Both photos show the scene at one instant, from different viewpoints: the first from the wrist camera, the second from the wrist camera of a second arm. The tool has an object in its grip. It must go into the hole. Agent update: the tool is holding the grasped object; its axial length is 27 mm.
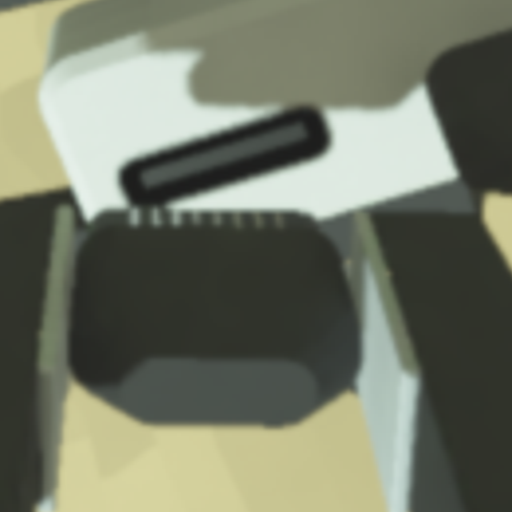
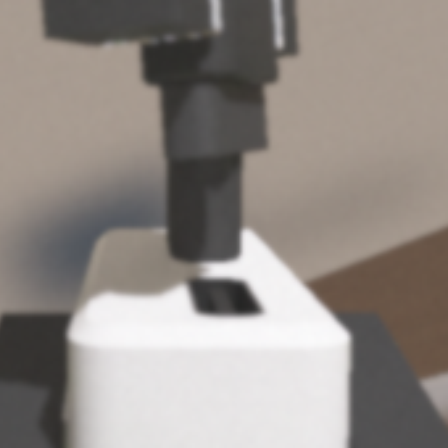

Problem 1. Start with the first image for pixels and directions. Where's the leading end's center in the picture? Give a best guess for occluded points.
(204, 235)

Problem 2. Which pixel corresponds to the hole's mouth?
(223, 158)

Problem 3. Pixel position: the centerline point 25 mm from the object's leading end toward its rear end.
(217, 379)

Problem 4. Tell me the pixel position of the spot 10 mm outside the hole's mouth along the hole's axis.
(227, 207)

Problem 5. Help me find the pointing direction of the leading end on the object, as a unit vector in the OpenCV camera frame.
[0.01, -0.32, 0.95]

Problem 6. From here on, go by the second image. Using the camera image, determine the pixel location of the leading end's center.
(220, 154)

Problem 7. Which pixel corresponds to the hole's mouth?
(222, 295)

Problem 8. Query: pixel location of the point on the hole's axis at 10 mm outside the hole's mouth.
(223, 199)

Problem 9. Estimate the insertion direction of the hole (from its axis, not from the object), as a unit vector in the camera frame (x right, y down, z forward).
[0.00, 1.00, 0.09]

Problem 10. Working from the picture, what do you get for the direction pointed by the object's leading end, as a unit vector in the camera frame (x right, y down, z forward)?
[0.07, 1.00, 0.06]

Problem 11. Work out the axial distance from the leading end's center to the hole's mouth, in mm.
14.7 mm

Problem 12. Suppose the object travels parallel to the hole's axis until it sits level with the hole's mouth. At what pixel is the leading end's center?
(219, 299)

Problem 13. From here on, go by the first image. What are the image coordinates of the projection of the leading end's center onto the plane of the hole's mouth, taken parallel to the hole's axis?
(200, 161)

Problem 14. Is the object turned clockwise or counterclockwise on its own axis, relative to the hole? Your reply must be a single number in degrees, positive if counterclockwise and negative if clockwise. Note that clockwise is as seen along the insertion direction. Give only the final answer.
-20

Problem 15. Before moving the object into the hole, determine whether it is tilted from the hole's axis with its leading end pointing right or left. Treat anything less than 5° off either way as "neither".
neither

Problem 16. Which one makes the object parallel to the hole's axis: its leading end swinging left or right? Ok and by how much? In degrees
Right, 1°

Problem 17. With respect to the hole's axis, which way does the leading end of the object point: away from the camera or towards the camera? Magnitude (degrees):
Away, 4°

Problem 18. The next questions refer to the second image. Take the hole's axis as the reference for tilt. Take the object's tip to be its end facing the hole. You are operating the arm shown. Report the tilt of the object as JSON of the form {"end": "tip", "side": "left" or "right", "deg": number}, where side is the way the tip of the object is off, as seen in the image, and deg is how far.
{"end": "tip", "side": "right", "deg": 4}
